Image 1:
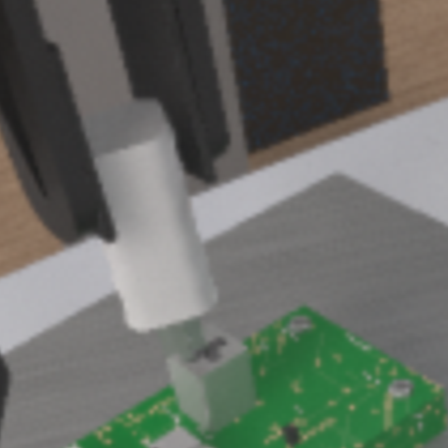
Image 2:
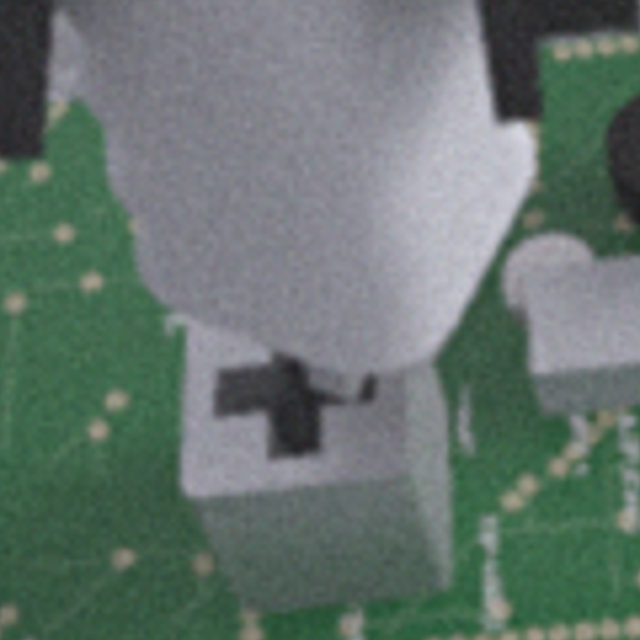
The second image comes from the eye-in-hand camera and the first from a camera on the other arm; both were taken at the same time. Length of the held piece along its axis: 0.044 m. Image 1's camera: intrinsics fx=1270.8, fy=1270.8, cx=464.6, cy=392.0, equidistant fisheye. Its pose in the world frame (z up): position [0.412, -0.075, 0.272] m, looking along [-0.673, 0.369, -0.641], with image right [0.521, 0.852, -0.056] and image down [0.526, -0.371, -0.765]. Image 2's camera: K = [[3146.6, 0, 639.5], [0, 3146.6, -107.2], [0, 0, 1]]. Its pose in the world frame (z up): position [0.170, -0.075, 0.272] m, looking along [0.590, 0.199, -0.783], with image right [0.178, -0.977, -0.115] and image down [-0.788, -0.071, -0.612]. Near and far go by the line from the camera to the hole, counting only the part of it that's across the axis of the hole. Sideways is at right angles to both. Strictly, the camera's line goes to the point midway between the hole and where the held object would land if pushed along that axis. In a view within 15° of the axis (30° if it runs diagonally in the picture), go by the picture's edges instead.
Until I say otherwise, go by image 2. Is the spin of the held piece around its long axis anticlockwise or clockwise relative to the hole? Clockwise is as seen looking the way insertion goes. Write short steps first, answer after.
Across its lower end, its midline runs from (298, 309) to (436, 360)
Matched to the hole, that would run from (290, 340) to (444, 328)
So it's rolled about 27° clockwise
Final answer: clockwise

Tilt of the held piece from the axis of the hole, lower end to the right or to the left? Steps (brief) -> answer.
Lower end at (367, 334)
20 mm back along its center line: (312, 97)
If it were straight, that would be at (282, 100)
The difference has a component of 28.7 px to the right
At about 23.5 px/mm, that's 28.7 / 23.5 = 1.2 mm
Its rear end leans asin(1.2 / 20) = 3° that way, so its lower end points to the left
Final answer: left

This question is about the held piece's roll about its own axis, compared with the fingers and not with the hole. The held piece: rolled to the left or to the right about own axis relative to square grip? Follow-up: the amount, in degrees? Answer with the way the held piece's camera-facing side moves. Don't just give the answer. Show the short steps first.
Across its lower end, its midline runs from (298, 309) to (436, 360)
Square in the fingers, that would run from (290, 340) to (444, 328)
So it's rolled about 27° to the left
Final answer: 27 degrees left

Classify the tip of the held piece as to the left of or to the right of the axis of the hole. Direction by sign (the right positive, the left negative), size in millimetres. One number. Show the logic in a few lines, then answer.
Lower end at (367, 334), hole at (295, 384)
Gap along the axis ≈ 3.0 mm
Pushed straight in, it lands at (378, 365)
Its miss has a component of 84.2 px to the right
Scale that way ≈ 20.8 px/mm
Offset = 84.2 / 20.8 = 4.0 mm
Final answer: 4.0

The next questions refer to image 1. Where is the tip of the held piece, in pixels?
(185, 349)

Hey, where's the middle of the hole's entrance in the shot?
(205, 350)

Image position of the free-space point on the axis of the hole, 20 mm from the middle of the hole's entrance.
(184, 254)

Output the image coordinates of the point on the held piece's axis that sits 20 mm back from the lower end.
(156, 255)

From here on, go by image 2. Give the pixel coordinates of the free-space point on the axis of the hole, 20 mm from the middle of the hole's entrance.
(203, 160)

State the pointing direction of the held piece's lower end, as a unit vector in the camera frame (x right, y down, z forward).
[0.05, 0.62, 0.78]

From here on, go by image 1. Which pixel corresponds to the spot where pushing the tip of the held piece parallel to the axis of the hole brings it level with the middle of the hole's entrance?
(189, 362)

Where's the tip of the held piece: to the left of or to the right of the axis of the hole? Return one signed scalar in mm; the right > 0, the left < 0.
-3.3

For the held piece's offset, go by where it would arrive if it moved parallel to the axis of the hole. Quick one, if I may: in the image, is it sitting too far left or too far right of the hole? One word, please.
left

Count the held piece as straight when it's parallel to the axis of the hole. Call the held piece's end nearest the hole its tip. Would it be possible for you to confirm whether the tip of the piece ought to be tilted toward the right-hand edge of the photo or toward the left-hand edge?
It ought to be tilted toward the left-hand edge.

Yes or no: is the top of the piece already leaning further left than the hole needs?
yes

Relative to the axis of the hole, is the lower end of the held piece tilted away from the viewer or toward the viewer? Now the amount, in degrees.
2 degrees away

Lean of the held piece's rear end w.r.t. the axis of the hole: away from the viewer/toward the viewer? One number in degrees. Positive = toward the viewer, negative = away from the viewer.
2
